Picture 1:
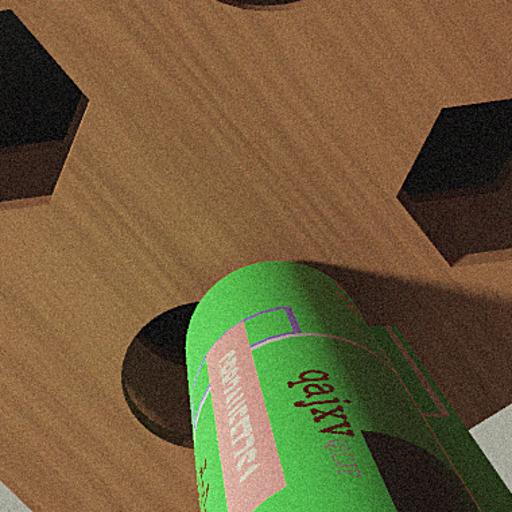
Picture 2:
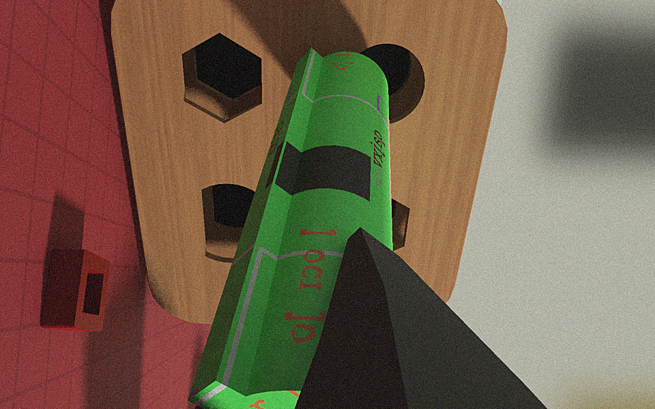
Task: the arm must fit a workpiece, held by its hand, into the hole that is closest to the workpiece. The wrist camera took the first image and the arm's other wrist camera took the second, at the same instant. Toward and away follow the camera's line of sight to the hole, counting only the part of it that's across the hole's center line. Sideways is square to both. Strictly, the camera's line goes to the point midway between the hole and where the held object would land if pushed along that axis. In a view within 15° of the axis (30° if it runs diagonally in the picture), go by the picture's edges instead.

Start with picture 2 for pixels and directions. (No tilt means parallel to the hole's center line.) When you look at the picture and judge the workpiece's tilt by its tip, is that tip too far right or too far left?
The tip is too far right.
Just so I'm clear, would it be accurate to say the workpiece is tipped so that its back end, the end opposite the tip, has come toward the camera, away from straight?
No
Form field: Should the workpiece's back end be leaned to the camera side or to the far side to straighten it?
The back end should be leaned 5° to the camera side.
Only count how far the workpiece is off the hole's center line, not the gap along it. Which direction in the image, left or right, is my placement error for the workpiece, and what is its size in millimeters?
Left, 10 mm
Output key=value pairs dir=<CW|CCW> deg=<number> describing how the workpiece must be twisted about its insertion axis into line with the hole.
dir=CCW deg=39
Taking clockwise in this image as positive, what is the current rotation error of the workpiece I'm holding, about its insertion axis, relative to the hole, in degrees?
+39°
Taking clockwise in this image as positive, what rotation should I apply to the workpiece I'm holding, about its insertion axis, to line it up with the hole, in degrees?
-39°
